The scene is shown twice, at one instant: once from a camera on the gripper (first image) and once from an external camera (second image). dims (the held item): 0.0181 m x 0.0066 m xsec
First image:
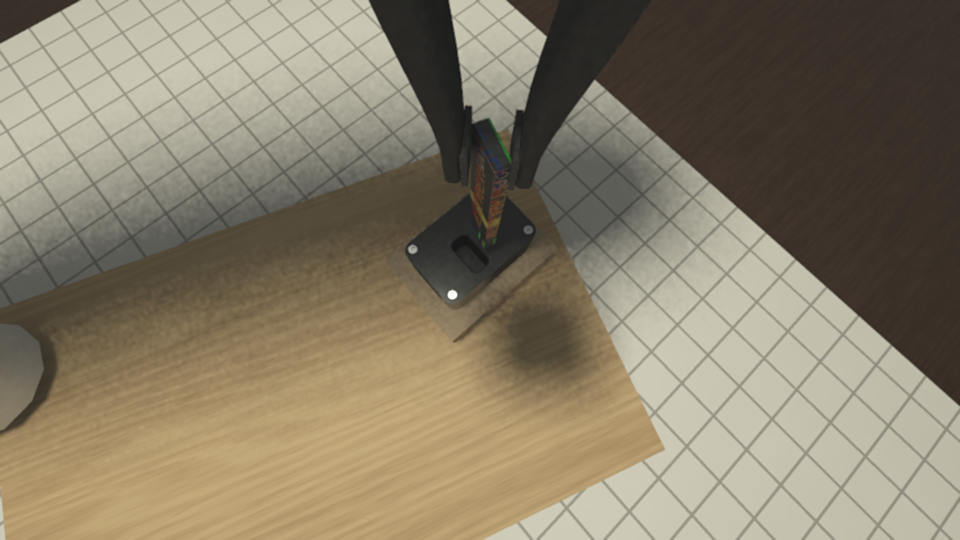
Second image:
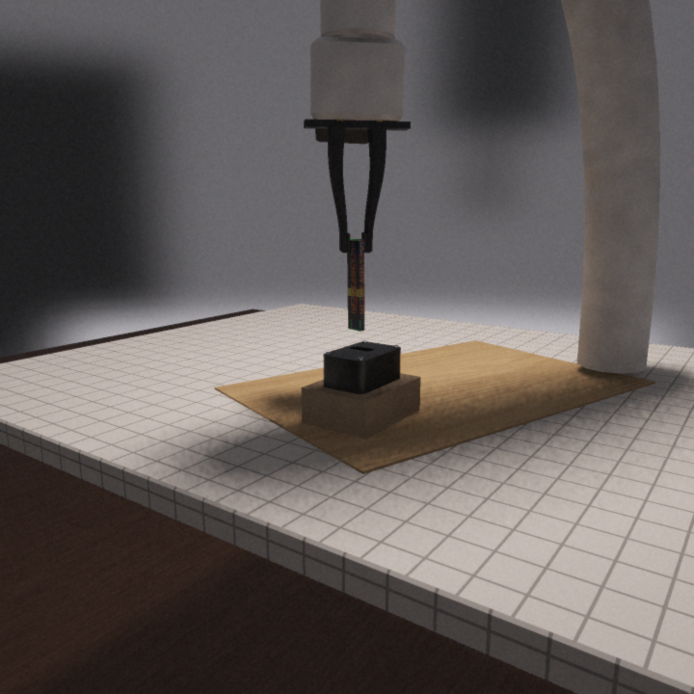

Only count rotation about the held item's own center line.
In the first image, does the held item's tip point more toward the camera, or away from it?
Away

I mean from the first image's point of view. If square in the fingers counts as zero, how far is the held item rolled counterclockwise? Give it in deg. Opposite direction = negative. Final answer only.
29

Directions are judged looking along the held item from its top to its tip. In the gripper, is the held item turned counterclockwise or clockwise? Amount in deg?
Counterclockwise, 29°
